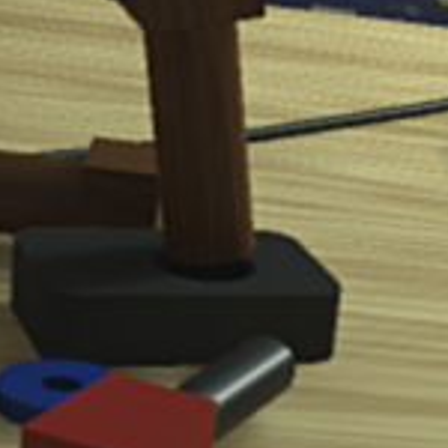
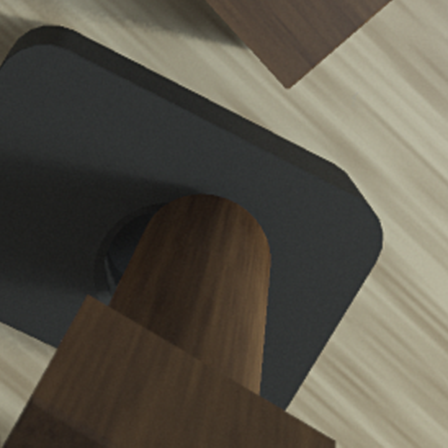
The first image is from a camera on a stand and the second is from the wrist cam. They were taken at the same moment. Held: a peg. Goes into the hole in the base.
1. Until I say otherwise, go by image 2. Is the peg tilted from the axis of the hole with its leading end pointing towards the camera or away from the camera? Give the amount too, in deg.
Away, 5 deg
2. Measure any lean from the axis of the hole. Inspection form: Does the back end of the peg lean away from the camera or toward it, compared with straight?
The back end leans 5° toward the camera.
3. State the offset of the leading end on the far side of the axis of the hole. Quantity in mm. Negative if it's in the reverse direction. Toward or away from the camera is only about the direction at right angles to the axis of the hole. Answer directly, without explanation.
-3.5
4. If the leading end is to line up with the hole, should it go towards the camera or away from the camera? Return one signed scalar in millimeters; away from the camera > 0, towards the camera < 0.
3.5
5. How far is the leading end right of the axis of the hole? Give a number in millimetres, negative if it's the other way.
7.4
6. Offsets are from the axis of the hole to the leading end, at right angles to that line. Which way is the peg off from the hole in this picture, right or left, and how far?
Right, 7.4 mm
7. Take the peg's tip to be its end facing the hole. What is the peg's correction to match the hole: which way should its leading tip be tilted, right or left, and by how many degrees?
Left, 10 degrees
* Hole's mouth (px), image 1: (203, 264)
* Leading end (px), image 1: (210, 246)
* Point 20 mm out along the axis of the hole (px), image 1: (209, 195)
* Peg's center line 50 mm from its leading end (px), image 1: (194, 76)
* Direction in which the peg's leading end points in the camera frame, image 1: [0.00, 0.87, 0.50]
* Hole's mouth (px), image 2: (168, 273)
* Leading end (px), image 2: (204, 257)
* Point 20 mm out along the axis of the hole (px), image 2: (174, 324)
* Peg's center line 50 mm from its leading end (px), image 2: (167, 391)
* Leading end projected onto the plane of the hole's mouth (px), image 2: (203, 251)
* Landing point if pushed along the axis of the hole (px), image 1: (209, 255)
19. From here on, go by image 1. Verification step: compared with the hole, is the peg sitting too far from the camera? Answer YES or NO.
YES
